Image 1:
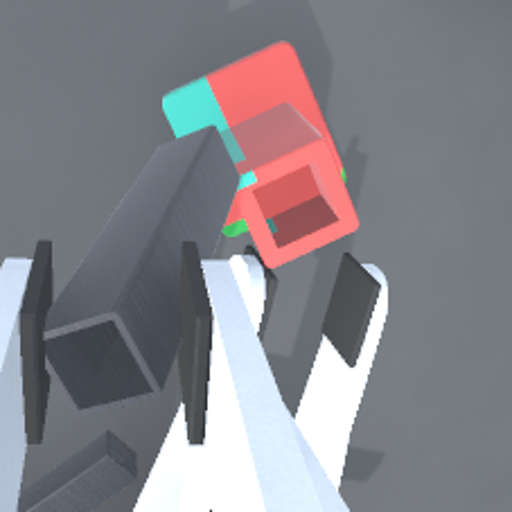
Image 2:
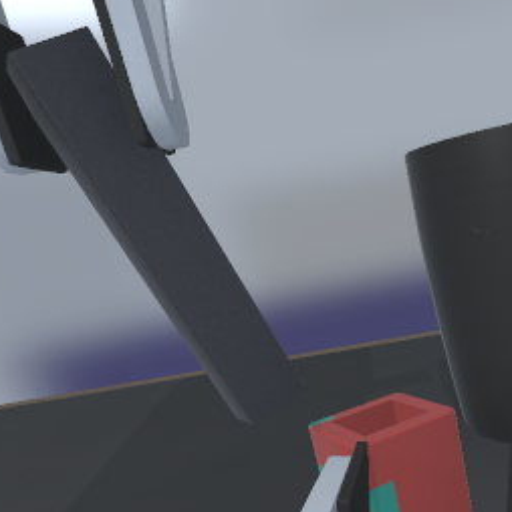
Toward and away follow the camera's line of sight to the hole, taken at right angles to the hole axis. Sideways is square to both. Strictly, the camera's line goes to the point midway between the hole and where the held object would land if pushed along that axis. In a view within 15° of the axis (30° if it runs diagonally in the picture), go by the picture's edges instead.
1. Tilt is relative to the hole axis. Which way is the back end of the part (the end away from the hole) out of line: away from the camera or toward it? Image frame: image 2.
Toward it
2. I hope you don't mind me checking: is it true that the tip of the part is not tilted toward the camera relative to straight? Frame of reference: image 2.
Yes
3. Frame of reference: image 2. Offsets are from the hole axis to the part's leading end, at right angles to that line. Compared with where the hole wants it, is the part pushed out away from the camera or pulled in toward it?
Pushed out
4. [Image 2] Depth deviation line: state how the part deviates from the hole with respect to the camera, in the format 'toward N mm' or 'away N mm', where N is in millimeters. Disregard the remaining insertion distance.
away 14 mm
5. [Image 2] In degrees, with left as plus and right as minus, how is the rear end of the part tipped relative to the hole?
+16.1°
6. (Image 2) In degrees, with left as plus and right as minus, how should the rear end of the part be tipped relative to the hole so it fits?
-16.1°
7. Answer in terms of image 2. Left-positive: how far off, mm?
24 mm
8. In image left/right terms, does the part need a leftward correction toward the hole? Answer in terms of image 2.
No
